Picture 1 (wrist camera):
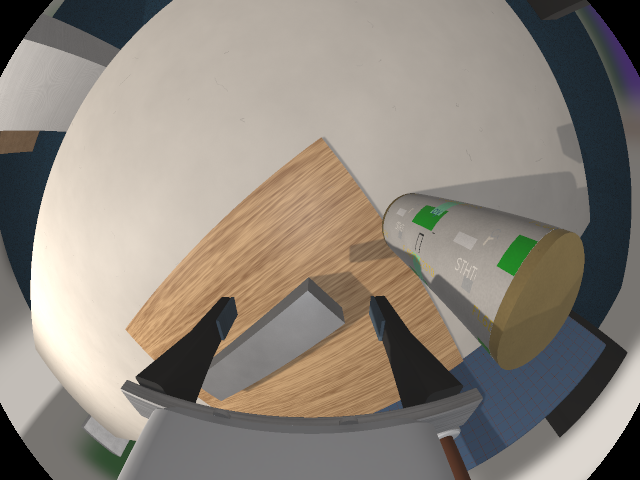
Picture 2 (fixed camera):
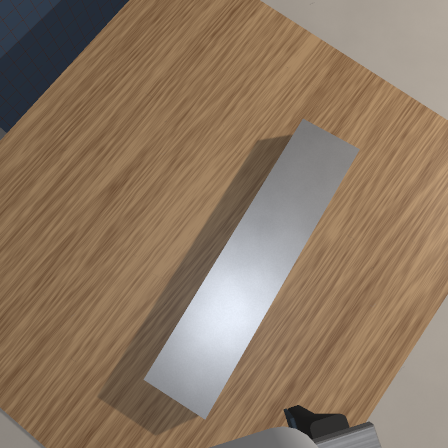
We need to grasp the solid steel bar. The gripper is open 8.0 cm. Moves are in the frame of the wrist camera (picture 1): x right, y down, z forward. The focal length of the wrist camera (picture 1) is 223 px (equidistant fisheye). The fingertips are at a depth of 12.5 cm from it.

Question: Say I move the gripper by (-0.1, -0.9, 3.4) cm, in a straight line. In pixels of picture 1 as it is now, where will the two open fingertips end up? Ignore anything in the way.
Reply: (251, 281) and (359, 279)

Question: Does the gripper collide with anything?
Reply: No
